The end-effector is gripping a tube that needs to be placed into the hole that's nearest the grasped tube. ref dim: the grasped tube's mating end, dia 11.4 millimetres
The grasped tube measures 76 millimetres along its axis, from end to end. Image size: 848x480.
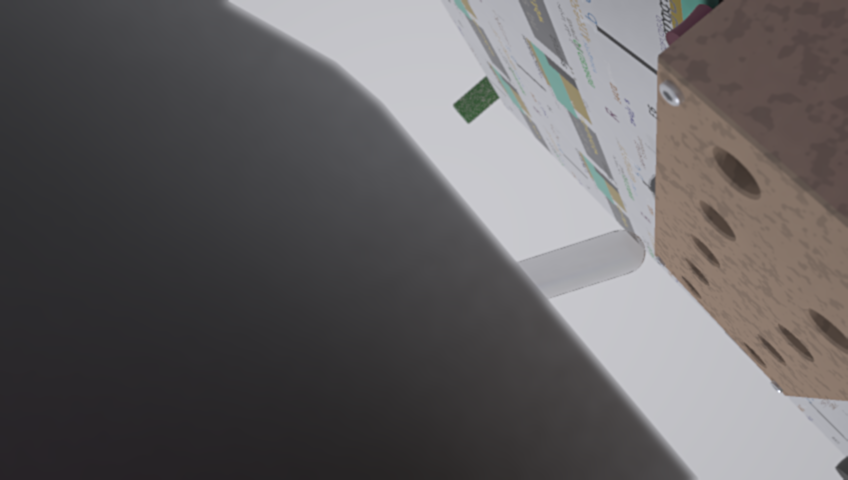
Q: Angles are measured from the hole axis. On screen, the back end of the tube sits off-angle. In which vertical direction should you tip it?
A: Down

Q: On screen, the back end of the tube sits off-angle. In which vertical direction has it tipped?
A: Up

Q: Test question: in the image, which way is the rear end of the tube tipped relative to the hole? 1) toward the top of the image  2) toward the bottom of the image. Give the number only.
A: 1

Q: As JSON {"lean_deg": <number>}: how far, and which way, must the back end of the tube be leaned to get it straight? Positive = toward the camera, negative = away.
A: {"lean_deg": -8}

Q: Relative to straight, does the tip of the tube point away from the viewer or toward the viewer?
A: away

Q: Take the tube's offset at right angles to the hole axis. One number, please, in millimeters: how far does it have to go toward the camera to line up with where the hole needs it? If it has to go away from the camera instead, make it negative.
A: -6.9 mm

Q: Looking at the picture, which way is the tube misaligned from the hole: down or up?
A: Up

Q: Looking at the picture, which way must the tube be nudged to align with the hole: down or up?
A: Down
